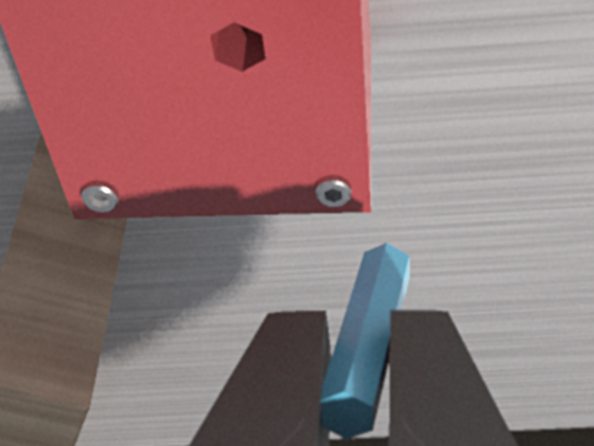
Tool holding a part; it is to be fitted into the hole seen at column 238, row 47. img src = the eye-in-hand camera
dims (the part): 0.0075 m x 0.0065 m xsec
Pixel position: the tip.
[386, 265]
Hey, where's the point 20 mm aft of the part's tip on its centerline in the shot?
[363, 349]
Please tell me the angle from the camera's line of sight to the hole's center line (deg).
37 degrees
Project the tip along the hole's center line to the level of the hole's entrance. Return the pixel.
[385, 189]
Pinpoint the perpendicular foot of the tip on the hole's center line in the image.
[228, 124]
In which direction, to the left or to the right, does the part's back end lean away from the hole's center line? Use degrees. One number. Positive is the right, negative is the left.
-10
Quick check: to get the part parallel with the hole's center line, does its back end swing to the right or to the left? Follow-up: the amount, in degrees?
Right, 10 degrees
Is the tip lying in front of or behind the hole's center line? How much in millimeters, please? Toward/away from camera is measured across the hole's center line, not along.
Behind, 24 mm
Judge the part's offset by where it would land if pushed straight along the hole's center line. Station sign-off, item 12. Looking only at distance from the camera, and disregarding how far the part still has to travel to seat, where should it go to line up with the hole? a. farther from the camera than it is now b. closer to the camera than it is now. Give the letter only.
b
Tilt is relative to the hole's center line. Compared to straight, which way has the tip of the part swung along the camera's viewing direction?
Away from the camera
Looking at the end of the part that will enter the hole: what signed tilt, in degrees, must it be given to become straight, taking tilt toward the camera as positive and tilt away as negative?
15°
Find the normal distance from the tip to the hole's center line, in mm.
32 mm
